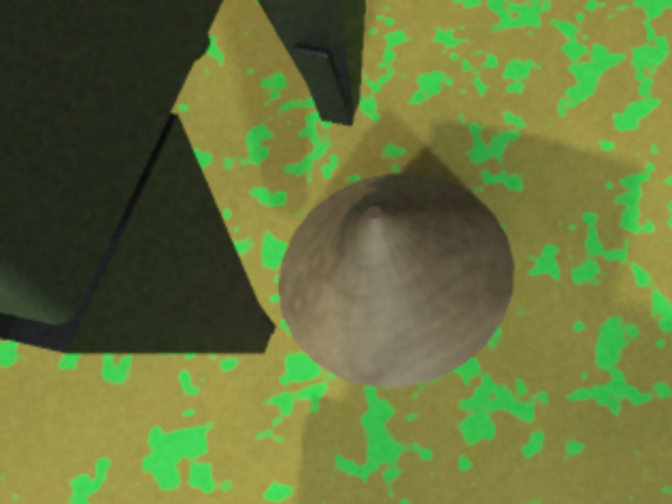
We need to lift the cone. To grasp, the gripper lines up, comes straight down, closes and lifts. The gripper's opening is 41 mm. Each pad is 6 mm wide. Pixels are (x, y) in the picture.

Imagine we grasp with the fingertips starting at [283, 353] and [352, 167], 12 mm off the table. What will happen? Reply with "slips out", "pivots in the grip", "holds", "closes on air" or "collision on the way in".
slips out
